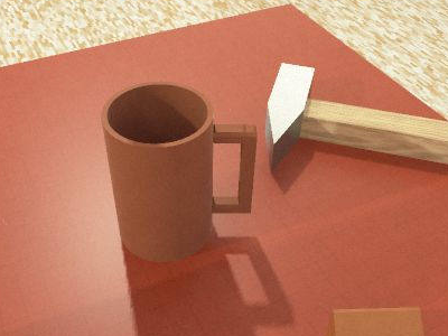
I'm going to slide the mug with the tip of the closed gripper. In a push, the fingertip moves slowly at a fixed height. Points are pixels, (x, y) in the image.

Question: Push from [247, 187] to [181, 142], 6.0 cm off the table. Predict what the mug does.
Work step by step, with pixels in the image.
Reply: In the image, it goes mostly left.
The center of mass is at [172, 180]. Projected to the push's height, it's at [171, 165].
The push's line passes above the center of mass.
Pushing left, above the center of mass, turns it counterclockwise.
Answer: It slides, and turns counterclockwise by about 55° (seen from above).
